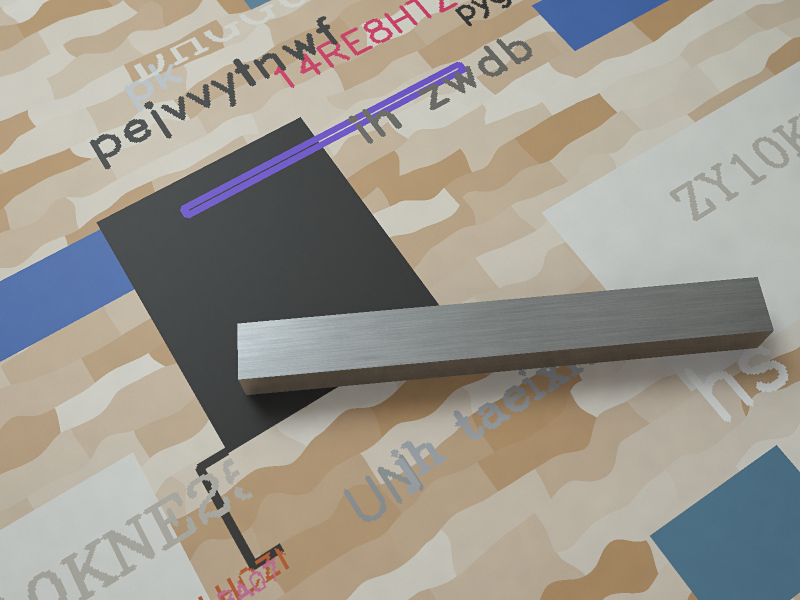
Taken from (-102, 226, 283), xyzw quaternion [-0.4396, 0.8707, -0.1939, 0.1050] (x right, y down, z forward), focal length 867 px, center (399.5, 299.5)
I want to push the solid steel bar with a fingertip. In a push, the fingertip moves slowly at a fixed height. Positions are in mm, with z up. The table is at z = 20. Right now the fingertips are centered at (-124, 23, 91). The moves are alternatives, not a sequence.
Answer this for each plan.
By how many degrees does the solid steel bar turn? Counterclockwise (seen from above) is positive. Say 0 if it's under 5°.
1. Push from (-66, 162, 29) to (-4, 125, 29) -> -30
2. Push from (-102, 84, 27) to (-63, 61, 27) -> 16
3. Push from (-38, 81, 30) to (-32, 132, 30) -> -11
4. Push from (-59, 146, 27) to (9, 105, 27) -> 45
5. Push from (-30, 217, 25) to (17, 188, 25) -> -22
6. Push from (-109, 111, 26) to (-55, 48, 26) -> 19
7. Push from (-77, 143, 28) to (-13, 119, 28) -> 32
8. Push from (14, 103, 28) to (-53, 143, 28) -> -26
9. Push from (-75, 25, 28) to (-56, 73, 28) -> 0
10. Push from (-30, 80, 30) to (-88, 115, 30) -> -31
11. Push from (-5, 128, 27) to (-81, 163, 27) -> 29
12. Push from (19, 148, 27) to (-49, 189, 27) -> 37
